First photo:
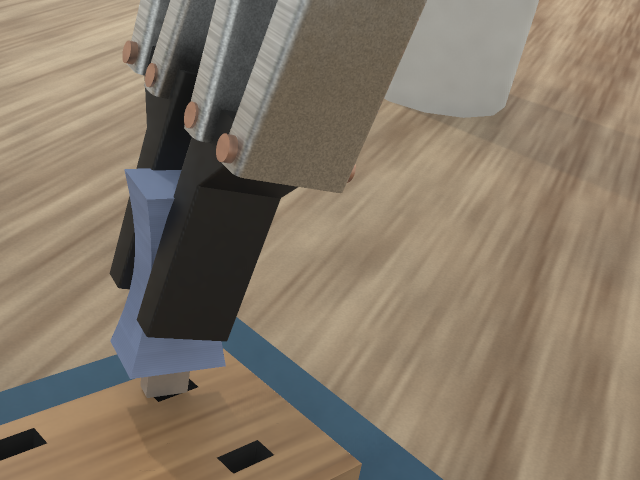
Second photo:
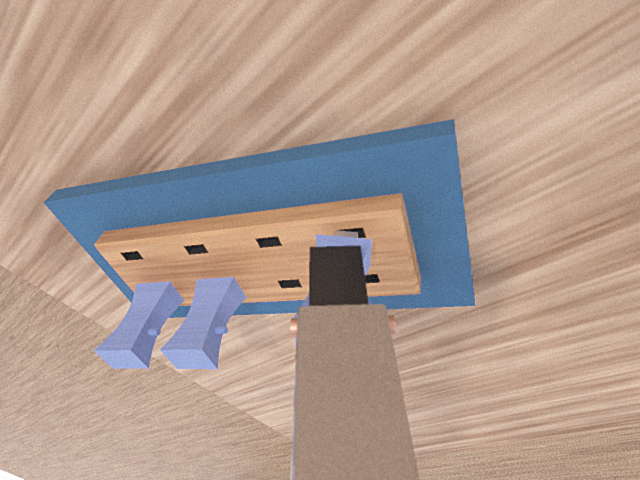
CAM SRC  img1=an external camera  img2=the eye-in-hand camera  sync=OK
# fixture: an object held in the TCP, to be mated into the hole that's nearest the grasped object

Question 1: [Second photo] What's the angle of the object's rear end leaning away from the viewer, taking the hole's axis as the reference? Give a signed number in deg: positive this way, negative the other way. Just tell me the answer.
-2
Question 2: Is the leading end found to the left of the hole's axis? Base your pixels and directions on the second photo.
Yes
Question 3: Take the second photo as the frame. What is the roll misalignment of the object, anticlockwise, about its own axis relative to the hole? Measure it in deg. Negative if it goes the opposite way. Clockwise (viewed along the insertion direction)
-16
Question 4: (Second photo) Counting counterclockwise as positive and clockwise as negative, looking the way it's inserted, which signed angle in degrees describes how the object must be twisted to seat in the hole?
16°
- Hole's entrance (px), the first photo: [171, 387]
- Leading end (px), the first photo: [163, 390]
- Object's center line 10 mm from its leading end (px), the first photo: [168, 348]
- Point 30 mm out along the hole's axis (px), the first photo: [185, 261]
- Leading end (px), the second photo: [346, 235]
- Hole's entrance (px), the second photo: [351, 233]
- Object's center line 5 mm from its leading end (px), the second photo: [344, 244]
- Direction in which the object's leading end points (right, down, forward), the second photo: [0.17, -0.66, 0.73]
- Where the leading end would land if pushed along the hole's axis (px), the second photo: [346, 234]
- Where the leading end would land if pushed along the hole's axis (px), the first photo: [163, 391]
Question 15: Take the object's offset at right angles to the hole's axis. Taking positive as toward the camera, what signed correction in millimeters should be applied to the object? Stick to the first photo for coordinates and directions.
-1 mm
